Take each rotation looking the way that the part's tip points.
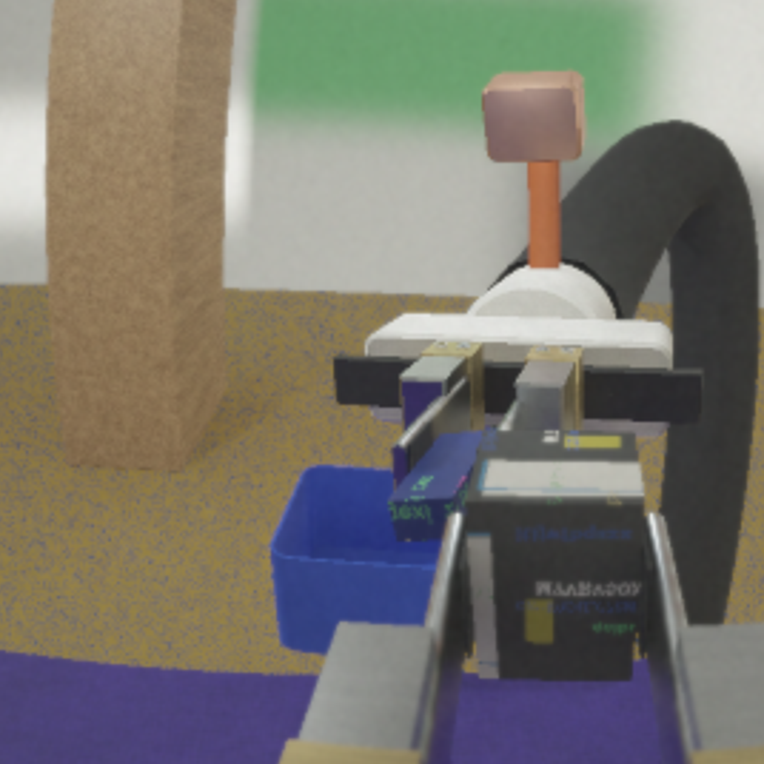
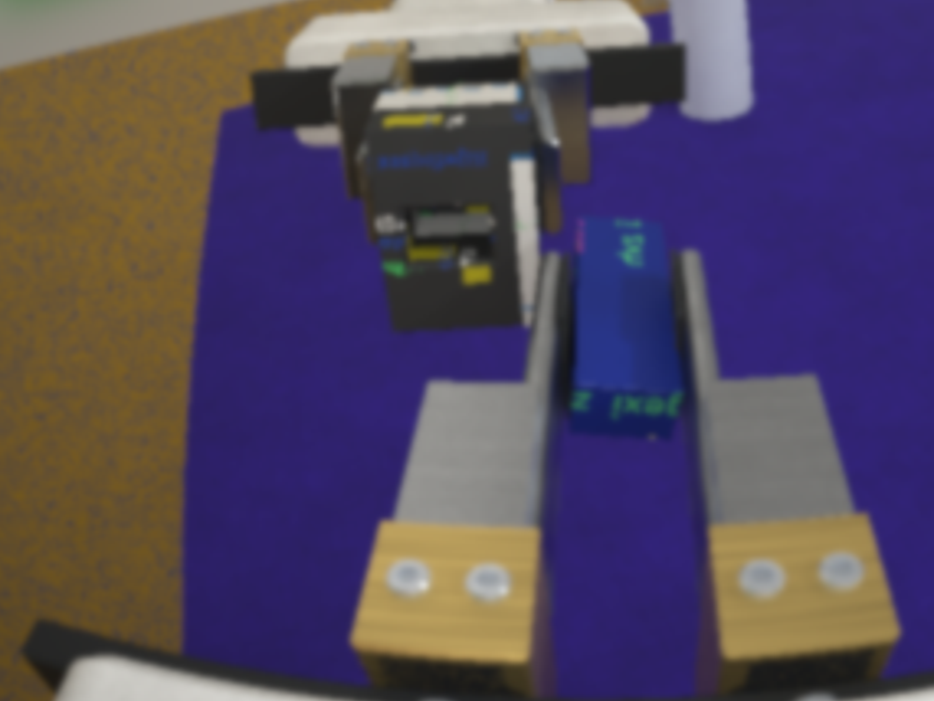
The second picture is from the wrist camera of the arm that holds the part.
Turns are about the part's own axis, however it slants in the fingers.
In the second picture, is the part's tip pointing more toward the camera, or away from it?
away
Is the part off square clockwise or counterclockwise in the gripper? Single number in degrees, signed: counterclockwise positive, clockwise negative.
-8
